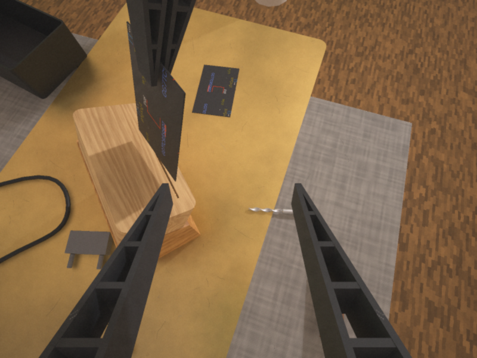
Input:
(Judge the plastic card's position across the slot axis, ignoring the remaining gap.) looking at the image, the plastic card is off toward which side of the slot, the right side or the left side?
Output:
the left side

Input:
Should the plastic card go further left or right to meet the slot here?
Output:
right

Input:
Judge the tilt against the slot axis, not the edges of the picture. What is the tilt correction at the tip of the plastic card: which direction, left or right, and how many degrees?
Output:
Left, 6°

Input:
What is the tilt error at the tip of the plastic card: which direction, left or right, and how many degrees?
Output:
Right, 6°

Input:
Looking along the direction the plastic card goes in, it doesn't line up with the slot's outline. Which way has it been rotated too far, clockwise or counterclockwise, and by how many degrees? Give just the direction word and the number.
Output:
counterclockwise 7

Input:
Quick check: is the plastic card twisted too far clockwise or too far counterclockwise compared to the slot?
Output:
counterclockwise

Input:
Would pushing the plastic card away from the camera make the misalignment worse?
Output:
Yes

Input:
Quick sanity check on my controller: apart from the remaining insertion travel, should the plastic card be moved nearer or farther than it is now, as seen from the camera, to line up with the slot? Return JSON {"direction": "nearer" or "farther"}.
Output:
{"direction": "nearer"}

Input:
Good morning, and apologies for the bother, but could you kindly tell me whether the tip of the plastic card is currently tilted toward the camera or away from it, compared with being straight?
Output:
Away

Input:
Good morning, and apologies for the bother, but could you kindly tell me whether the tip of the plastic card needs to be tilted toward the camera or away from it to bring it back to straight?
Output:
Toward

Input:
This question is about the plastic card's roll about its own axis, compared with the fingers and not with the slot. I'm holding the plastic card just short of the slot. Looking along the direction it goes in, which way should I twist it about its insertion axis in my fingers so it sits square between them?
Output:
Clockwise

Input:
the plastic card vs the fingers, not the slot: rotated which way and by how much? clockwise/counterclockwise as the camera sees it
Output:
counterclockwise, 3°

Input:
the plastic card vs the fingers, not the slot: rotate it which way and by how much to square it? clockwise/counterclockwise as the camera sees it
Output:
clockwise, 3°
